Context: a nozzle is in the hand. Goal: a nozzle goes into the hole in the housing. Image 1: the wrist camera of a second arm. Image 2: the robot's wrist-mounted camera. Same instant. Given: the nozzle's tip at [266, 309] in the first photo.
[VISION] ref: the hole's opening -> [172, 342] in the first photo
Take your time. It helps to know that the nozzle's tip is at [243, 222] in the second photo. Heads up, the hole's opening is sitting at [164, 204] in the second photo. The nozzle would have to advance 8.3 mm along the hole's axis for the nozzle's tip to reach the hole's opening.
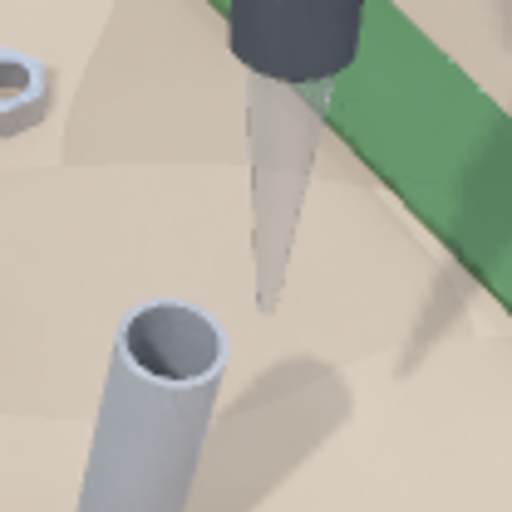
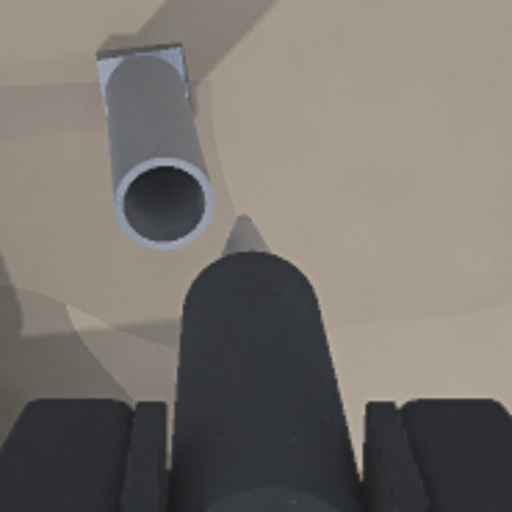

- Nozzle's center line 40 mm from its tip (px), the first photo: [291, 55]
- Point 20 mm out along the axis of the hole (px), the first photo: [197, 243]
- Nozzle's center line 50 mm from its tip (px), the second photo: [252, 341]
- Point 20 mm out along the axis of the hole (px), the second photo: [174, 263]
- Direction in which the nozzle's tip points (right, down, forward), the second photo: [0.01, -0.30, 0.95]
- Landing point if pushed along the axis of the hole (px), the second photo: [236, 199]
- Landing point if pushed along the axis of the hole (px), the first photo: [254, 349]
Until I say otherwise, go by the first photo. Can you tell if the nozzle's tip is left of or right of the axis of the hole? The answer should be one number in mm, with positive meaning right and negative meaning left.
10.4
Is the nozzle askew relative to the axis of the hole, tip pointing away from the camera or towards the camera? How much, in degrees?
Towards, 8°
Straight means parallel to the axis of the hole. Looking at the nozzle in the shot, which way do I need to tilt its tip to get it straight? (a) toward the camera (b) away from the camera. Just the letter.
b
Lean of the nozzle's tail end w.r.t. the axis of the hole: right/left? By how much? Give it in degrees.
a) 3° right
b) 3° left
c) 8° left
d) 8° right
c
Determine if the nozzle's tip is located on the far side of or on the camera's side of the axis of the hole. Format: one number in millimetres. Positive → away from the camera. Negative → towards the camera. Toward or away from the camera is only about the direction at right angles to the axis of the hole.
2.4
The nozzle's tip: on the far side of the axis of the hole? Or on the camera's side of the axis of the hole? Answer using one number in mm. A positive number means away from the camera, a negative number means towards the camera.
2.4
